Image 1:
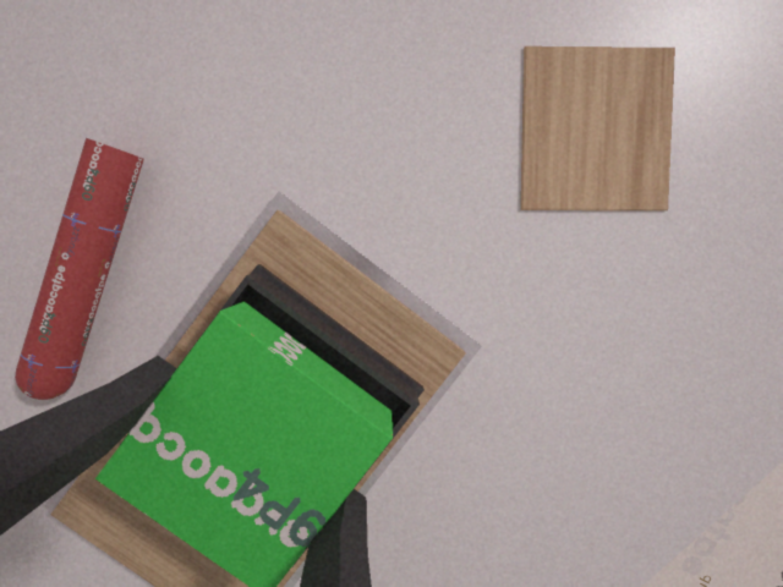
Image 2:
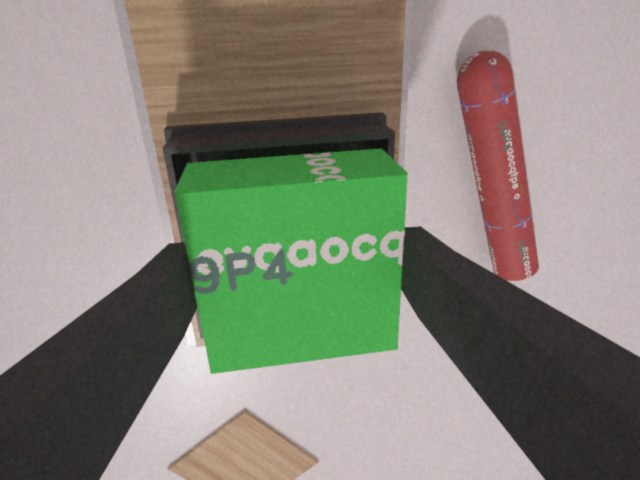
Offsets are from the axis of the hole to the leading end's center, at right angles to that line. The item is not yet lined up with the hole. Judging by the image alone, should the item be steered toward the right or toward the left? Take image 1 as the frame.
Toward the right
